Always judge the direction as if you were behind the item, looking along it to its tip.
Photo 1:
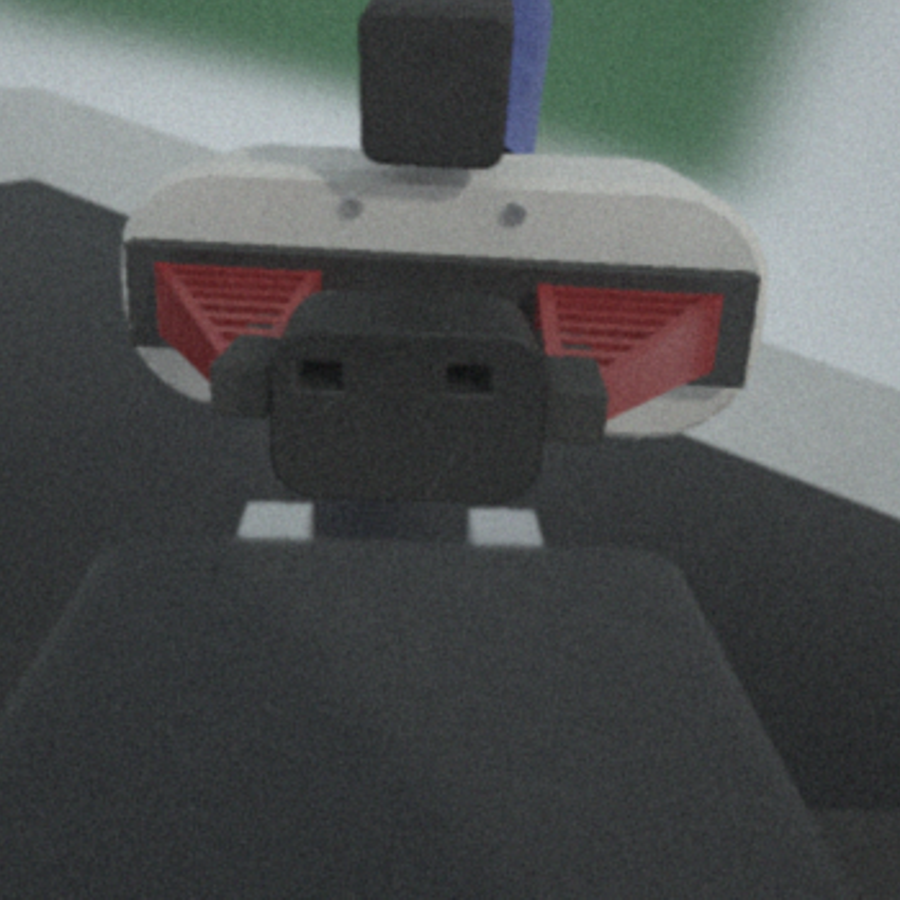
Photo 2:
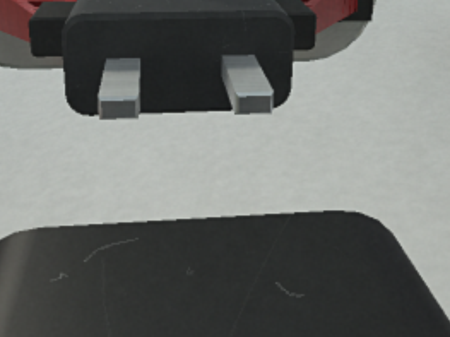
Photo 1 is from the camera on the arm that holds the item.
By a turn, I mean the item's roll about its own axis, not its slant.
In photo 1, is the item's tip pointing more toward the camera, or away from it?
away
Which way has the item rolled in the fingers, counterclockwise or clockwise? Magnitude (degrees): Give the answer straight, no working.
0°
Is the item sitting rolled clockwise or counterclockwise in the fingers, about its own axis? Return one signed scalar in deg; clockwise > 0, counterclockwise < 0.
0
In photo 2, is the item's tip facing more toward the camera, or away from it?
toward
